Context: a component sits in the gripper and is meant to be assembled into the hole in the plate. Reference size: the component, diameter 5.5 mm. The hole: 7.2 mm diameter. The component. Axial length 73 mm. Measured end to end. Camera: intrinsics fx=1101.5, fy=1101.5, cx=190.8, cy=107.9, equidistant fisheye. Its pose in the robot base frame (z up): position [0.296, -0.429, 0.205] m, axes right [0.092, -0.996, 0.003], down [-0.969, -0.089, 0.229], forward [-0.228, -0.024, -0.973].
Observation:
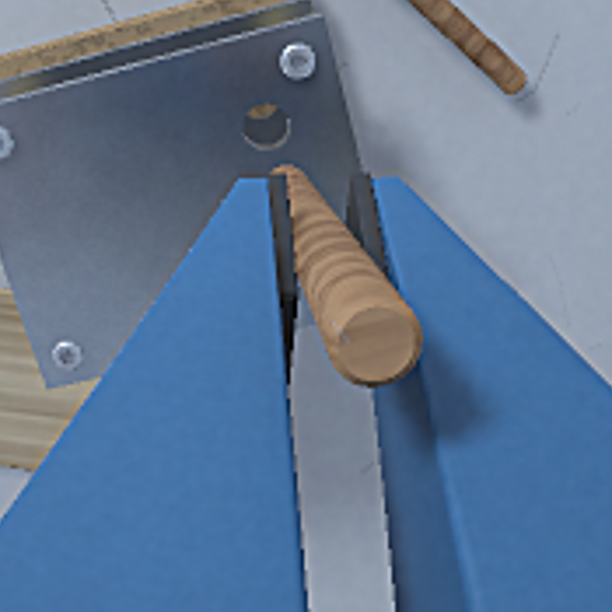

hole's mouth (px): [266, 127]
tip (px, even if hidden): [286, 188]
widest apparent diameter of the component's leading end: 36 px
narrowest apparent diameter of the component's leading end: 35 px
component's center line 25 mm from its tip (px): [304, 218]
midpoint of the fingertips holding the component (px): [313, 219]
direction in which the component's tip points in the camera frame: [0.01, -0.05, 1.00]
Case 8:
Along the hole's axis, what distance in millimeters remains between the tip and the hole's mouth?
Hard to tell when looking along the axis: probably 18 to 36 mm. A look from the side would settle it.
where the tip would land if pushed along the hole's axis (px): [267, 123]
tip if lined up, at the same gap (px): [284, 192]
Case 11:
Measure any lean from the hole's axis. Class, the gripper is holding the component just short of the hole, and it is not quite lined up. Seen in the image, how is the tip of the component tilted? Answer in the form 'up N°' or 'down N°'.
down 10.4°
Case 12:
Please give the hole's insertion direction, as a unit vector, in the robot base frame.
[0.00, 0.00, -1.00]
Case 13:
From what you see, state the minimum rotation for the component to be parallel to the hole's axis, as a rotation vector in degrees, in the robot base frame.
[2, -10, 0]
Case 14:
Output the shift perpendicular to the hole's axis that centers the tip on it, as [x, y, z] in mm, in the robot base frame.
[-0.6, 0.1, 0.0]
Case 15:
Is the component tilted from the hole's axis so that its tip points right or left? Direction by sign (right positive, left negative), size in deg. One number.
+1.0
